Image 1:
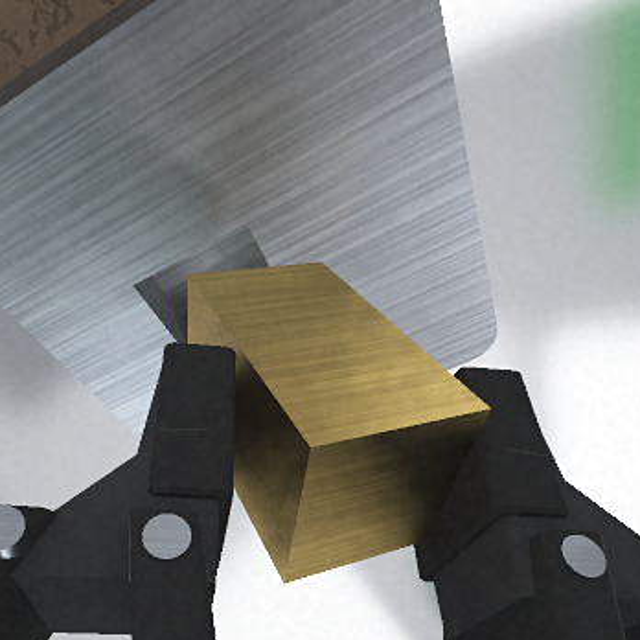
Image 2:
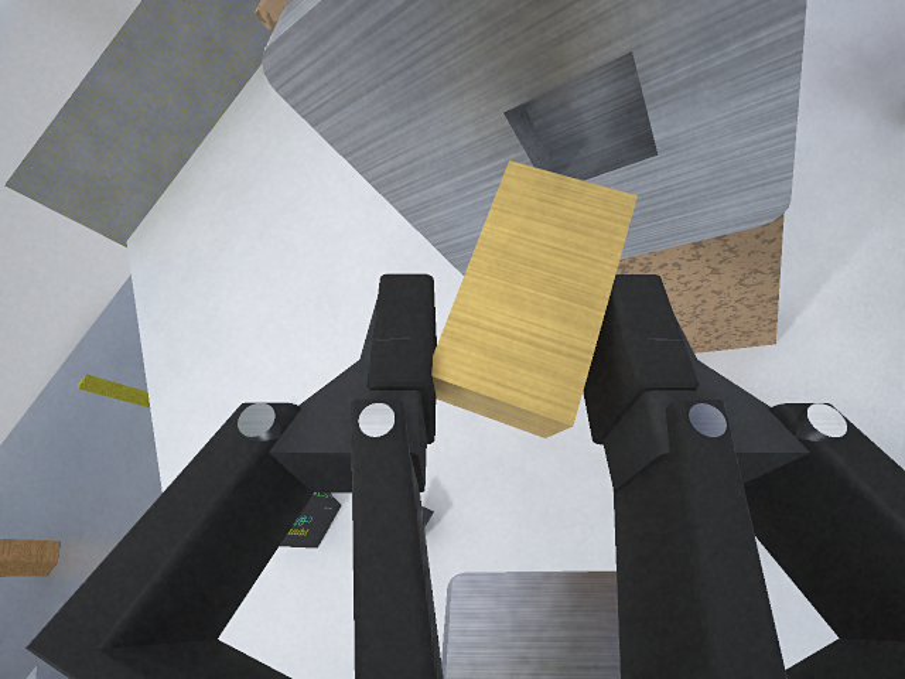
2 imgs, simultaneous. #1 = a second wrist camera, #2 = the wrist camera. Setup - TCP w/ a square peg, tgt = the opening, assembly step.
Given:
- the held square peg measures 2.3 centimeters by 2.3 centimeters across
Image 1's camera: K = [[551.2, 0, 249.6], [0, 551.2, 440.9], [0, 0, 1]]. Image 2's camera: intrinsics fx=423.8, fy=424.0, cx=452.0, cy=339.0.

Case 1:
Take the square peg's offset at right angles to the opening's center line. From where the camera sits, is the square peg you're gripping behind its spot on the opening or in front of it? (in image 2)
Behind
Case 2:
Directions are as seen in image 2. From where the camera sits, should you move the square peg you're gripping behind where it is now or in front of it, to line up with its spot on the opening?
In front
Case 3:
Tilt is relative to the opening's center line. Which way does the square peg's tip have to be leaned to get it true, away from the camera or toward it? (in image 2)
Away
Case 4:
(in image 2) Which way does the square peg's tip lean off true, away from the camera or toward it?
Toward
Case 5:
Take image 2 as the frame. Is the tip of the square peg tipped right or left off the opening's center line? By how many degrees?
16° right
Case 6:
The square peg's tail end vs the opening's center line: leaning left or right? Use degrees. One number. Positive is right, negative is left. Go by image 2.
-16
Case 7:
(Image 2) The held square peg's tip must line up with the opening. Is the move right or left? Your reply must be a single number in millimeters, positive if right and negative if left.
5
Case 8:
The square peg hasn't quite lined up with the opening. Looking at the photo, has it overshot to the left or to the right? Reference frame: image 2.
It has overshot to the left.
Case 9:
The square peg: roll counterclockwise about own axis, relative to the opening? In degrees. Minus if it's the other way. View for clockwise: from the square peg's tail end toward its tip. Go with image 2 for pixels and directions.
-33
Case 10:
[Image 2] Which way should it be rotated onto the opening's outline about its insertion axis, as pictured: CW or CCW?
CCW
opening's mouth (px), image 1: [219, 304]
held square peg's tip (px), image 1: [251, 332]
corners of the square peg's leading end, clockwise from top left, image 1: [187, 274], [321, 261], [302, 378], [187, 397]
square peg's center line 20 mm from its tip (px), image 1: [303, 398]
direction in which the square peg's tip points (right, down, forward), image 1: [-0.37, -0.62, 0.69]
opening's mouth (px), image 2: [583, 134]
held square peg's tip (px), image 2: [558, 215]
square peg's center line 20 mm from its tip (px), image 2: [529, 302]
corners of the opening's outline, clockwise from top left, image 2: [503, 112], [632, 51], [658, 154], [548, 192]
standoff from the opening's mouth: 17 mm
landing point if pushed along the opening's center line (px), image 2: [558, 155]
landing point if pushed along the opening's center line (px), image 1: [241, 279]
